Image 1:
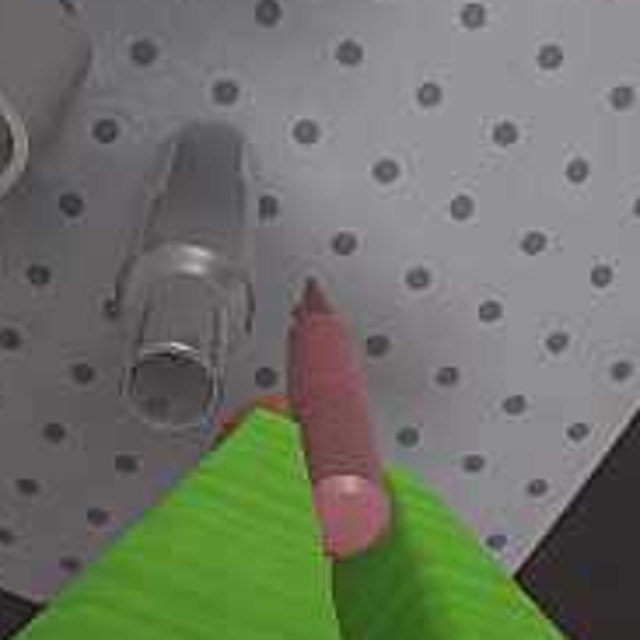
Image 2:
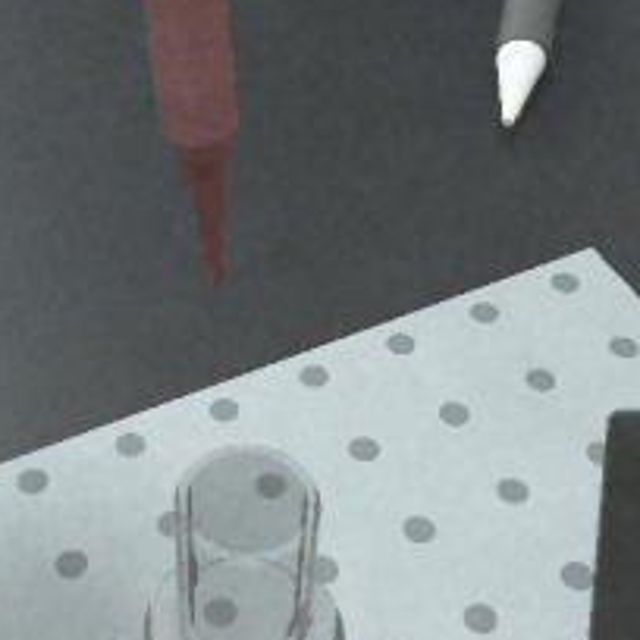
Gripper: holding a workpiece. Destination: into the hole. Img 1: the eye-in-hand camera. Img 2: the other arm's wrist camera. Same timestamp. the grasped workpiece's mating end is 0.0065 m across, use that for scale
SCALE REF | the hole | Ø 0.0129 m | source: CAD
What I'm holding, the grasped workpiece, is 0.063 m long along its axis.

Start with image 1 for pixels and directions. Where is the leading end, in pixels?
[311, 281]
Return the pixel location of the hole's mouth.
[170, 389]
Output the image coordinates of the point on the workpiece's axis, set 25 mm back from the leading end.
[320, 351]
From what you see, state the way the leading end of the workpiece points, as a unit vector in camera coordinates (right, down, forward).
[-0.03, -0.19, 0.98]
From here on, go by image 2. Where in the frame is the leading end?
[217, 284]
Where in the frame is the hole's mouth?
[247, 501]
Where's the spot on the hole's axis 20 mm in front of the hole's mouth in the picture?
[251, 381]
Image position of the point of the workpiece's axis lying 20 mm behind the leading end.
[201, 147]
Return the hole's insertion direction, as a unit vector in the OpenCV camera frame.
[0.03, 0.68, 0.74]
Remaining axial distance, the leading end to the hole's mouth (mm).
3.6 mm
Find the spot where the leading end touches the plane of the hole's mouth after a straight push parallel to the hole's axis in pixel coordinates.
[217, 305]
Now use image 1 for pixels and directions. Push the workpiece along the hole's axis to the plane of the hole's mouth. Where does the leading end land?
[310, 270]
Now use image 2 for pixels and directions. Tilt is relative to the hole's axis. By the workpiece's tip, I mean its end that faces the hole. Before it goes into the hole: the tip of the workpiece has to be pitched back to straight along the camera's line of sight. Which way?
Away from the lens
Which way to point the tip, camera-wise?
Away from the camera.
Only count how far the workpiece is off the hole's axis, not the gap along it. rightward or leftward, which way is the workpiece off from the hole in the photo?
leftward
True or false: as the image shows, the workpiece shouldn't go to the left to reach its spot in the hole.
True
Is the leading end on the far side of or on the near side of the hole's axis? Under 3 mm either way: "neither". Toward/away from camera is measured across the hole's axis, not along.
Far side
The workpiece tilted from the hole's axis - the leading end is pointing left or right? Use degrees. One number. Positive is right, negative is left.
5
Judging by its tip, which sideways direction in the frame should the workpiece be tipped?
Left
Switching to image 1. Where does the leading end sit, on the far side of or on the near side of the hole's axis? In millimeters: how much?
21.2 mm to the near side
